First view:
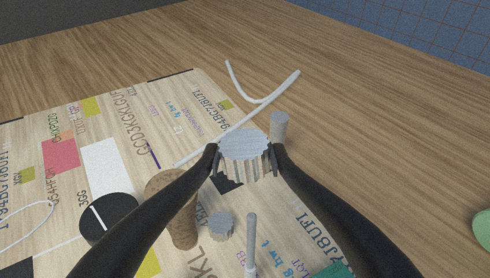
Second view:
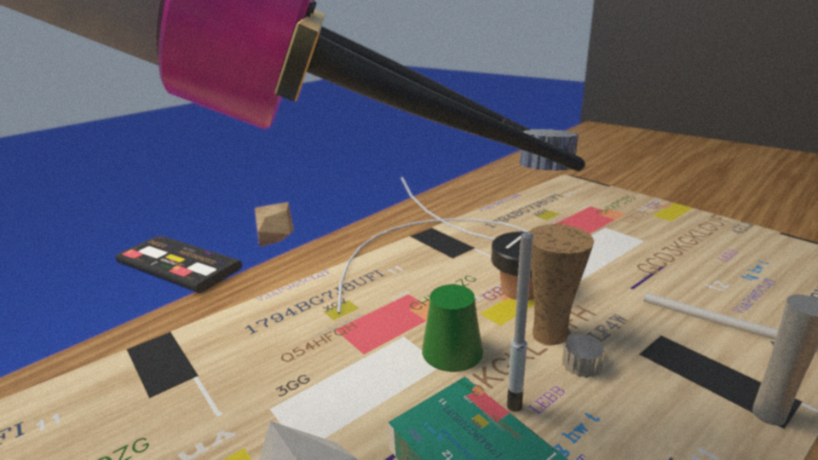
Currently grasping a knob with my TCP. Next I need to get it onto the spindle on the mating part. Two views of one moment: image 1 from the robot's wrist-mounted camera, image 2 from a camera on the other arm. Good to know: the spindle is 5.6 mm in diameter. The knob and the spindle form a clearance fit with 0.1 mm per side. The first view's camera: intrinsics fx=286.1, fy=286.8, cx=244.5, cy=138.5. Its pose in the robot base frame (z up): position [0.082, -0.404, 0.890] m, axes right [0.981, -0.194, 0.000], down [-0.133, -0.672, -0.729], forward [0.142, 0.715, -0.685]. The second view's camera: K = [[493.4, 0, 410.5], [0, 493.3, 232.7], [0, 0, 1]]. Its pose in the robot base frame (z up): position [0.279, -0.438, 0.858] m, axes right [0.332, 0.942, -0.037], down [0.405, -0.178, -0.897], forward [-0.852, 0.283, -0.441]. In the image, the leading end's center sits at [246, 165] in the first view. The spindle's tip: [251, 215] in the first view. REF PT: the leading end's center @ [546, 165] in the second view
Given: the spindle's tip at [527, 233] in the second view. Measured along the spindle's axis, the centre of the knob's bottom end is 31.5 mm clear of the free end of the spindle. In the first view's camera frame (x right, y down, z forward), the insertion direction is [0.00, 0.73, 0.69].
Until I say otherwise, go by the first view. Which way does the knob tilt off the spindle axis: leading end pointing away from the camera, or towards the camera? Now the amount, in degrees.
Towards, 4°

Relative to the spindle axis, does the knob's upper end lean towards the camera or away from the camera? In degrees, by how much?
Away, 4°

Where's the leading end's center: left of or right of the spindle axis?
Left

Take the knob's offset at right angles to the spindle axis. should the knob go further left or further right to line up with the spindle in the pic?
further right

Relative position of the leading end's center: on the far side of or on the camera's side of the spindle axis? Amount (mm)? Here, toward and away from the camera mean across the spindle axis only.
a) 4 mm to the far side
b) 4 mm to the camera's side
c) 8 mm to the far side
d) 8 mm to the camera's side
c

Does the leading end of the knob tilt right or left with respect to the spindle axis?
Right

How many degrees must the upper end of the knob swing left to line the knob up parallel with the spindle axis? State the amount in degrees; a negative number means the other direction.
-6
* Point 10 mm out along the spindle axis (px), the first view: [252, 205]
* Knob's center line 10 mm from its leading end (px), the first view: [244, 150]
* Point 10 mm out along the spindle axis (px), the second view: [528, 213]
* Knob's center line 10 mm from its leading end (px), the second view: [549, 142]
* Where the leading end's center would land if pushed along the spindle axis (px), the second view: [541, 229]
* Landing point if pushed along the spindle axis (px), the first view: [246, 203]
